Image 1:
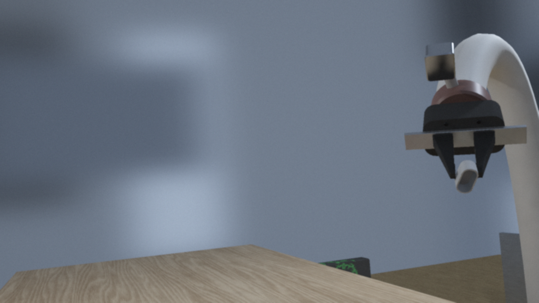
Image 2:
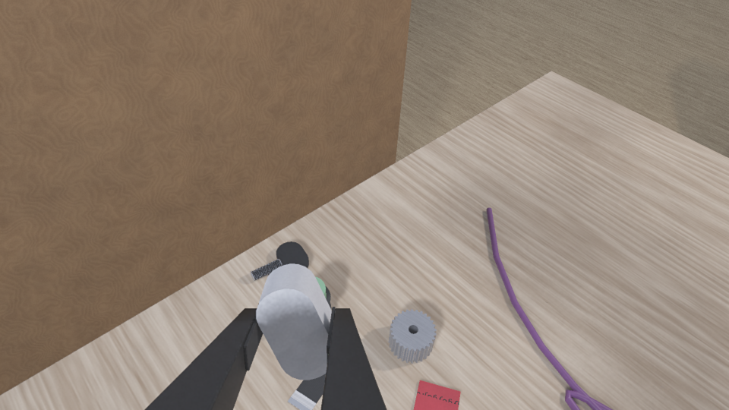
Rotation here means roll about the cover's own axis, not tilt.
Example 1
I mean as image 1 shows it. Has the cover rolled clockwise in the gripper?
yes
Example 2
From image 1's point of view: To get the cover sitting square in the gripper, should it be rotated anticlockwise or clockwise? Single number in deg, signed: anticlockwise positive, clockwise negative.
22.1
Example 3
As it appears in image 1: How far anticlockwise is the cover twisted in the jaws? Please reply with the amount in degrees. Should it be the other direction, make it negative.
-22.1
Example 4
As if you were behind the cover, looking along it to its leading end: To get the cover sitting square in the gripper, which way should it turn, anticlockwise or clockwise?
clockwise
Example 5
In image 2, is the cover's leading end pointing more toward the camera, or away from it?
away
